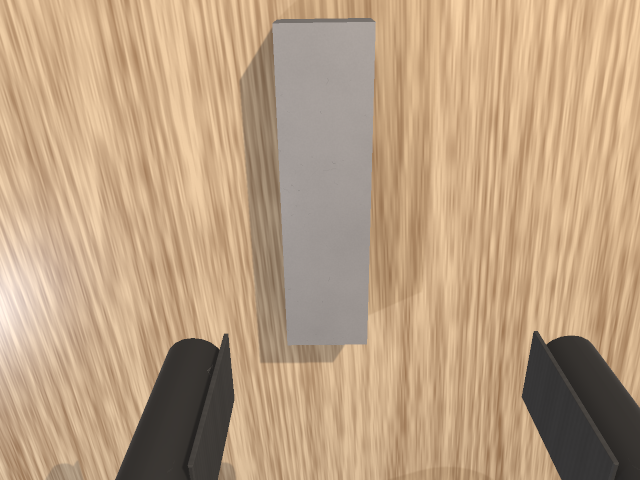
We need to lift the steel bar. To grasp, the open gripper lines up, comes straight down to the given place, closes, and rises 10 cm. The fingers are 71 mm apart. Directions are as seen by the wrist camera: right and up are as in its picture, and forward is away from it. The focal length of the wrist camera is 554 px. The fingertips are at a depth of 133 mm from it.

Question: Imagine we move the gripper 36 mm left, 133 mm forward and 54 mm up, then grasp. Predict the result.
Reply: A finger hits the steel bar on the way in.

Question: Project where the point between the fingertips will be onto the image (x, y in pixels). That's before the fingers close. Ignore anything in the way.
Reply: (275, 190)
